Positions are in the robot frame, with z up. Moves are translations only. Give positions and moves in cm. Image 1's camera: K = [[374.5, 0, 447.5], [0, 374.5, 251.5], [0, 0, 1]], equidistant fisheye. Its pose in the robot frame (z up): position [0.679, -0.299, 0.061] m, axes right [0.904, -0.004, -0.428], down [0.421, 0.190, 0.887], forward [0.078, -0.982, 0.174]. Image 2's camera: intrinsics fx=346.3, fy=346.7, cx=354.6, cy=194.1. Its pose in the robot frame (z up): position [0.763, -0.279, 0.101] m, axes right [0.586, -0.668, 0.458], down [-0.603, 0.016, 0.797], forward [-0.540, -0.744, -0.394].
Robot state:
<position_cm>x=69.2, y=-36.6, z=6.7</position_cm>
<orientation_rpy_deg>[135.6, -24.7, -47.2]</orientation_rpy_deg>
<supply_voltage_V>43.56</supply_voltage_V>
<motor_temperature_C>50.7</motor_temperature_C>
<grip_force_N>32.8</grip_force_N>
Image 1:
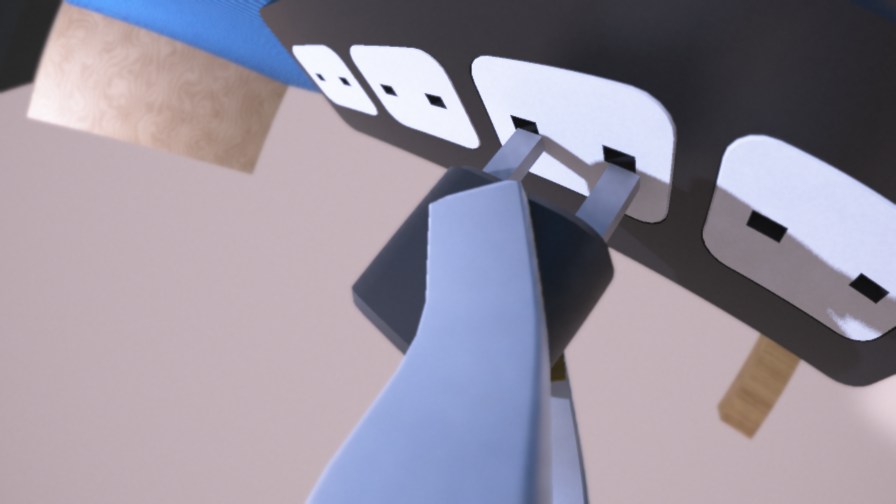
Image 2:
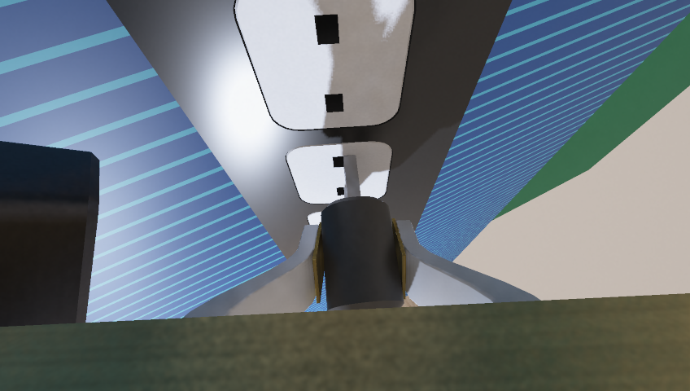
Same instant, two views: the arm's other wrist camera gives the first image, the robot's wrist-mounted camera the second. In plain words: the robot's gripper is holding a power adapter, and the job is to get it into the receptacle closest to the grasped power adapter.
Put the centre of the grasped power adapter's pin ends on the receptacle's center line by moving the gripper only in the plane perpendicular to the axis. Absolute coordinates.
x=68.9, y=-36.5, z=6.6
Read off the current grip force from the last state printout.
32.8 N
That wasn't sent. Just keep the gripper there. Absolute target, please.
x=69.2, y=-36.6, z=6.7
